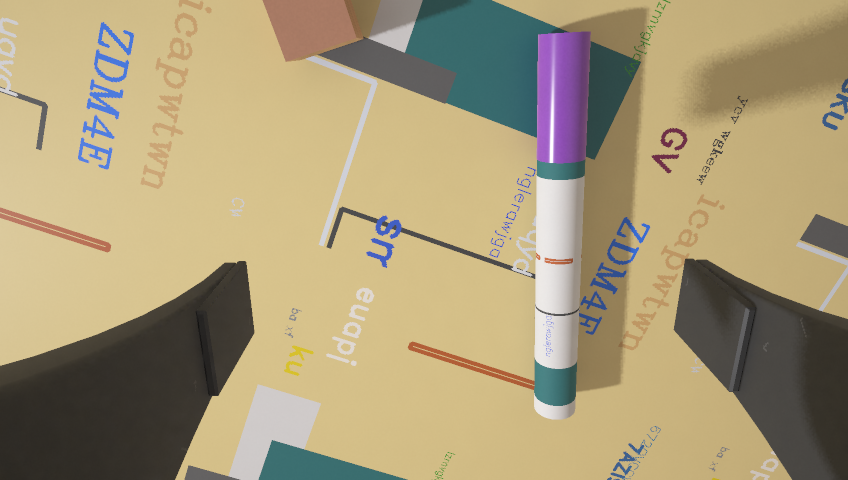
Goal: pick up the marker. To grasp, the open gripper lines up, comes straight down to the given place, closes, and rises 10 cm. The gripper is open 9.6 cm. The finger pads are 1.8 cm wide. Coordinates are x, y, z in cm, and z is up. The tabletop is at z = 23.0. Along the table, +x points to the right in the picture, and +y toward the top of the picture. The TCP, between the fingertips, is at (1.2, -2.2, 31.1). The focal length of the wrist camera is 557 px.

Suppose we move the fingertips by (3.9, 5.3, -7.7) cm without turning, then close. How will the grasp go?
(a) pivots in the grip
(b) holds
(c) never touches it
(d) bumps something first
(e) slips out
b
